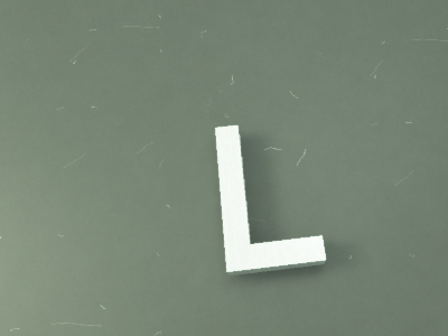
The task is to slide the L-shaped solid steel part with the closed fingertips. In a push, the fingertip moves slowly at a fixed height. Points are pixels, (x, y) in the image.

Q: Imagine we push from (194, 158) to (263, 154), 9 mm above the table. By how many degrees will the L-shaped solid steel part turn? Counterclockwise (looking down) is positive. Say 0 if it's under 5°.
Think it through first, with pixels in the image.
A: In the image, it goes mostly right.
The center of mass is at (250, 214).
The push's line passes above the center of mass.
Pushing right, above the center of mass, turns it clockwise.
Answer: -29
